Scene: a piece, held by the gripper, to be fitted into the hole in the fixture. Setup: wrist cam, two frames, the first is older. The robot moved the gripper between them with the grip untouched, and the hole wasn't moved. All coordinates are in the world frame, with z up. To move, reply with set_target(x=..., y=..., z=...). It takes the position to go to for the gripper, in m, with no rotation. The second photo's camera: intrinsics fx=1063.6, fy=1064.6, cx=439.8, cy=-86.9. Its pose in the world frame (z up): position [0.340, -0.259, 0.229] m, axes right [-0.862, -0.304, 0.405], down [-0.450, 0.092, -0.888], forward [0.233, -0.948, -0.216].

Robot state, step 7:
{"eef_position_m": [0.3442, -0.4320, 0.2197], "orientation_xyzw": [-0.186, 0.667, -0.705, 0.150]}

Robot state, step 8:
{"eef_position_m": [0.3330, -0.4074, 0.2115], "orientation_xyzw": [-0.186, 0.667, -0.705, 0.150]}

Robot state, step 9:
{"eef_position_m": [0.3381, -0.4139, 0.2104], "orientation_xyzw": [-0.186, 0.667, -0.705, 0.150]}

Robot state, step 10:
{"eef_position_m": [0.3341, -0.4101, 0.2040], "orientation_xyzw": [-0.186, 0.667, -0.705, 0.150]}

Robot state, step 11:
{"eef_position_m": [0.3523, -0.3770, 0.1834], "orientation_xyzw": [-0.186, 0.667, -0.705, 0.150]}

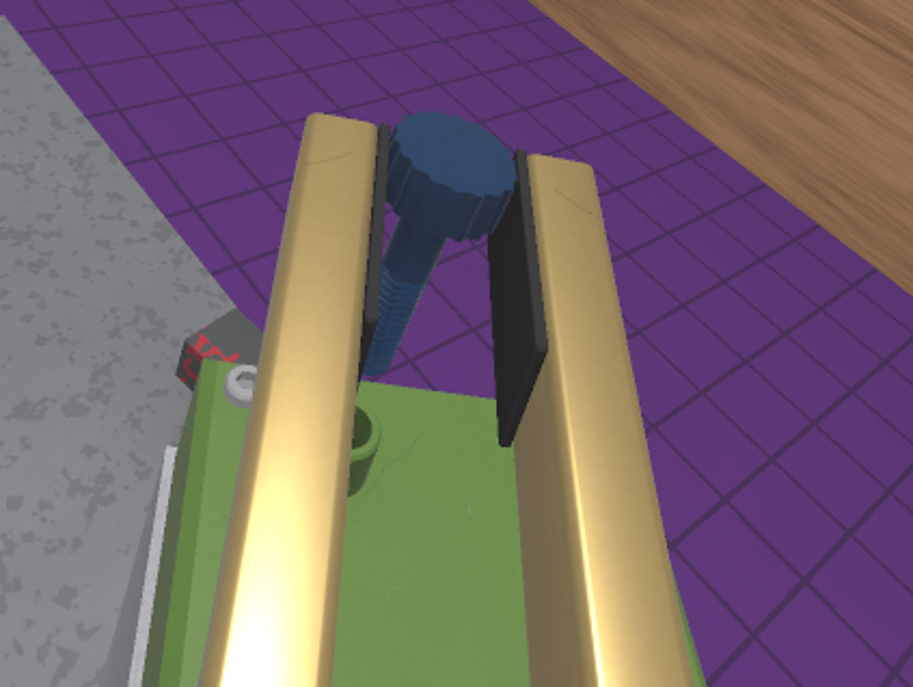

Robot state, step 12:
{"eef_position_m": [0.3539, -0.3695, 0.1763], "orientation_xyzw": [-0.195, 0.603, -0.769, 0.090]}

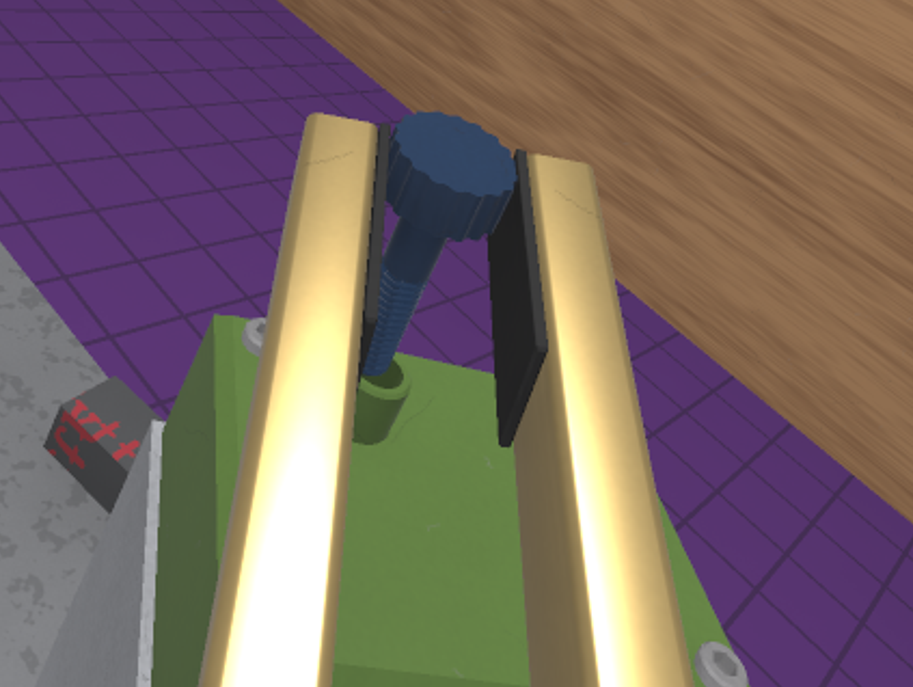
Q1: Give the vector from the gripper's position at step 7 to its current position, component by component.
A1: [0.0097, 0.0625, -0.0434]
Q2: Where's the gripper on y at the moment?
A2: -0.3695
